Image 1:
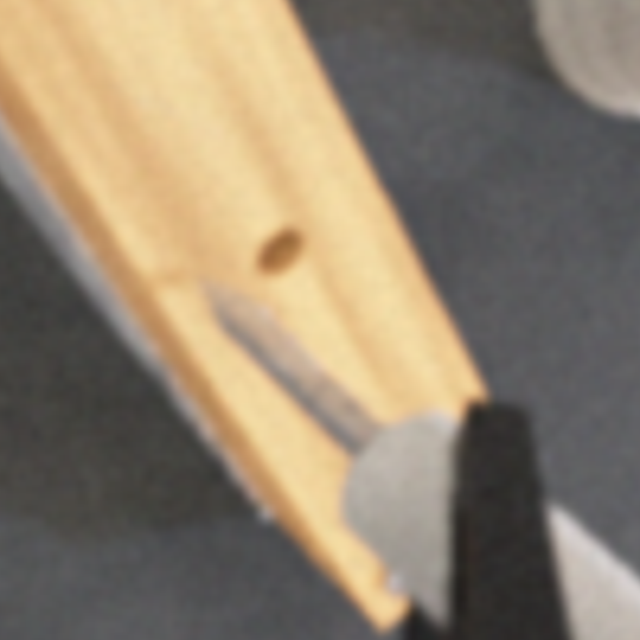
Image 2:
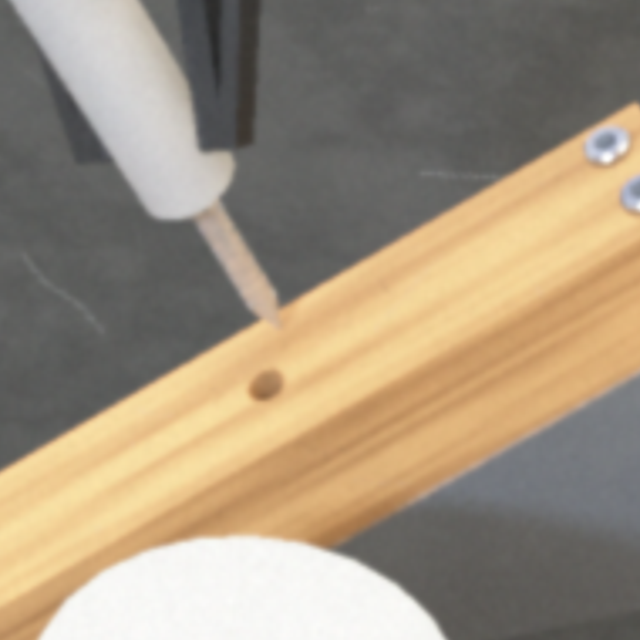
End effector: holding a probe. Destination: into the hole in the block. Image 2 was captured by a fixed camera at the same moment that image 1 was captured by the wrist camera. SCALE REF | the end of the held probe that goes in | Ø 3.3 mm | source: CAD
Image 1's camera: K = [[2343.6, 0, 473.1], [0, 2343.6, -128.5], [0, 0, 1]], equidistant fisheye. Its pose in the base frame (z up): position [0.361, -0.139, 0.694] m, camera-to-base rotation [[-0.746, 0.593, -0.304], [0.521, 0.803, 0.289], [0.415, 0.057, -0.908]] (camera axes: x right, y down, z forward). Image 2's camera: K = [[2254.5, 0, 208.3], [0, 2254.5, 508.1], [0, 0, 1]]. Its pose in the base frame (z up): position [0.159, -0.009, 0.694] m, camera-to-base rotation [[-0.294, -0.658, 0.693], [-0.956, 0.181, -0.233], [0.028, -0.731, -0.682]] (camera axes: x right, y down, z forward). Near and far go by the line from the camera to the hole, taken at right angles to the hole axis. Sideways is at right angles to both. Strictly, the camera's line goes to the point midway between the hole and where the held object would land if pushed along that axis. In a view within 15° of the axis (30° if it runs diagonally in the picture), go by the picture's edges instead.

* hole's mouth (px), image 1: (279, 253)
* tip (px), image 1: (199, 278)
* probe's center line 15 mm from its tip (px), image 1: (319, 395)
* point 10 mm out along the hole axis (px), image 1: (358, 327)
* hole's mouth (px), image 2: (266, 385)
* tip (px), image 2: (279, 328)
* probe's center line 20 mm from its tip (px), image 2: (205, 209)
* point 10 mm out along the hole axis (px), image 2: (229, 328)
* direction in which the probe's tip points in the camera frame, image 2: [0.41, 0.56, 0.72]
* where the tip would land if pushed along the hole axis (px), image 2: (281, 331)
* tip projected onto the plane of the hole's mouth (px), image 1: (194, 273)

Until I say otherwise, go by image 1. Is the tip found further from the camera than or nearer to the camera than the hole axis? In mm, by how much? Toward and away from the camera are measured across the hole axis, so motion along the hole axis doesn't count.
5 mm nearer

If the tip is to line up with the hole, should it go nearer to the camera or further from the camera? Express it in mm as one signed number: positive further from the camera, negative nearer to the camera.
5

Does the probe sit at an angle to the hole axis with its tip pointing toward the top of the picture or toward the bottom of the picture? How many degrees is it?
0°

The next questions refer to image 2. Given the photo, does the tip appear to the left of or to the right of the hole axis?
right

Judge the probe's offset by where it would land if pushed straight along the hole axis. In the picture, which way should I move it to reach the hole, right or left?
left

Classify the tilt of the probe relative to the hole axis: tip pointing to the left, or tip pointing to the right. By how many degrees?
0°
